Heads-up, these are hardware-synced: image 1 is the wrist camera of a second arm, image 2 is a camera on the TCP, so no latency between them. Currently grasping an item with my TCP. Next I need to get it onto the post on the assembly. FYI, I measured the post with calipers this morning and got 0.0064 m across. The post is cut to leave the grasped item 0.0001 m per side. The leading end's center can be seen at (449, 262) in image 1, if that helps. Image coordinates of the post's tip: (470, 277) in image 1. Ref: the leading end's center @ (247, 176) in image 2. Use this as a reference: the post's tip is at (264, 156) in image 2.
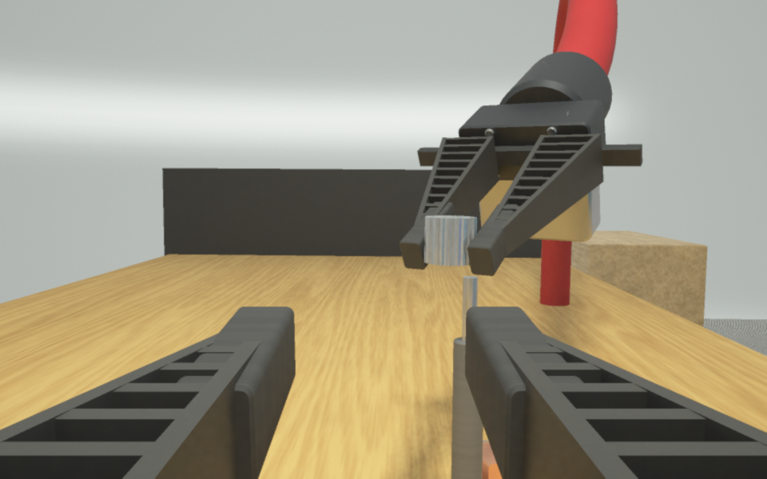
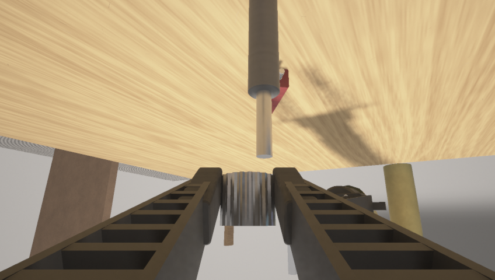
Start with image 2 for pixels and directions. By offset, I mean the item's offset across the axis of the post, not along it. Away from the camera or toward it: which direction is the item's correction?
Toward the camera.
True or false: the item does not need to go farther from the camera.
True
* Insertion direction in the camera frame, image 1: [-0.01, 1.00, 0.08]
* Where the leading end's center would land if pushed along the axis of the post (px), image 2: (247, 160)
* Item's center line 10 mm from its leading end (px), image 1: (450, 239)
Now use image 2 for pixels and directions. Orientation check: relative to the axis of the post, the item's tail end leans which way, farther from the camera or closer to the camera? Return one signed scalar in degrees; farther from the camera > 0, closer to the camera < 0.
0
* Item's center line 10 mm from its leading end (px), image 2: (247, 201)
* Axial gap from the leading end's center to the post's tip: 6.6 mm
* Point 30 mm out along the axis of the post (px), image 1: (471, 207)
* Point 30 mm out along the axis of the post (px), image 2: (264, 237)
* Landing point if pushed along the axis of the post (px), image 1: (449, 277)
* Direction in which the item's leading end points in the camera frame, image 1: [-0.01, 1.00, 0.09]
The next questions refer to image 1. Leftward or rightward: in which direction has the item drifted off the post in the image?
Leftward
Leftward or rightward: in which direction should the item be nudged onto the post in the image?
Rightward
